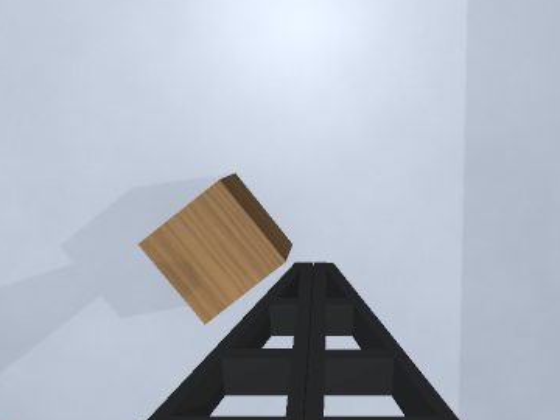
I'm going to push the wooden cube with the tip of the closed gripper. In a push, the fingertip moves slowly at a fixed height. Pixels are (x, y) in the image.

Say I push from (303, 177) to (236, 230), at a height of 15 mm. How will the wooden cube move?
It slides along with almost no turn.
